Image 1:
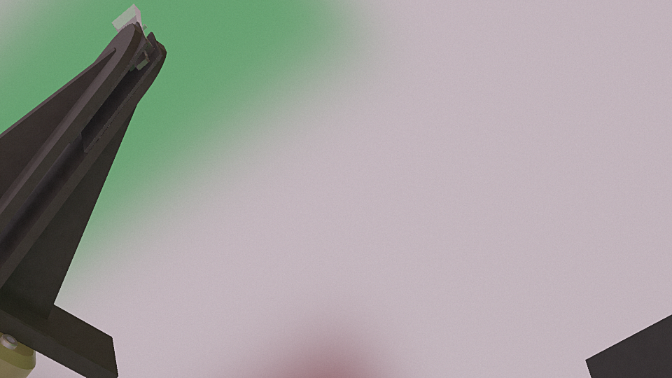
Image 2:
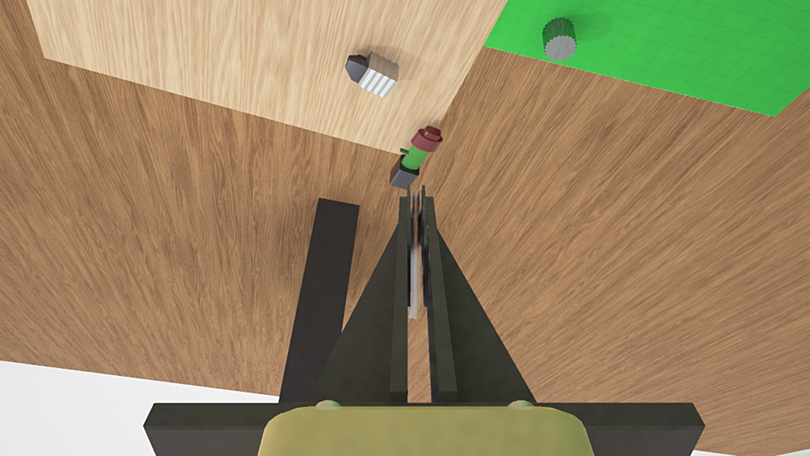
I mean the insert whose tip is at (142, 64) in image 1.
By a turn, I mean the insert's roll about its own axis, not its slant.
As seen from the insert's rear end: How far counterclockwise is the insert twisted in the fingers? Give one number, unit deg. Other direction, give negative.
12
